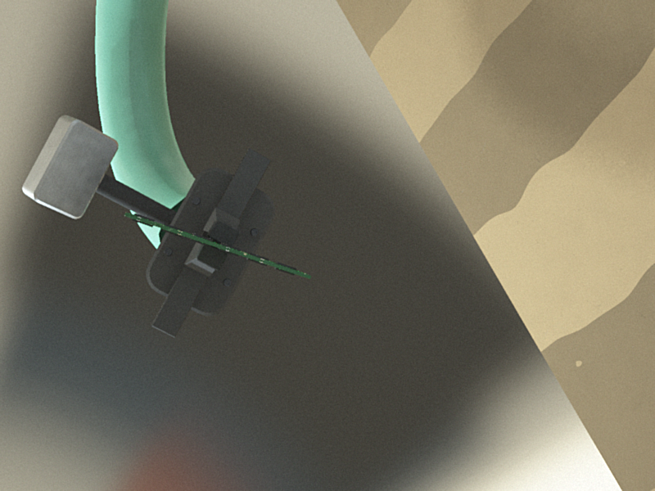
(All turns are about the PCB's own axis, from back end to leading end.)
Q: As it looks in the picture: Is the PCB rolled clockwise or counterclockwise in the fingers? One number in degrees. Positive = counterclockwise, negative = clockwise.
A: +9

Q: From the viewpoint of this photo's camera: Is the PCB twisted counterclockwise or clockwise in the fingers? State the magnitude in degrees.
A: counterclockwise, 9 deg

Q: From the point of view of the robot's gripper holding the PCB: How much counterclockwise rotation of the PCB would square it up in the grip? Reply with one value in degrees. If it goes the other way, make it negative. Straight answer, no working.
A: +9

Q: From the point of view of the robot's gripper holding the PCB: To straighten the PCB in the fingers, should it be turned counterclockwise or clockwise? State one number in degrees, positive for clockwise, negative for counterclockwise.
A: -9
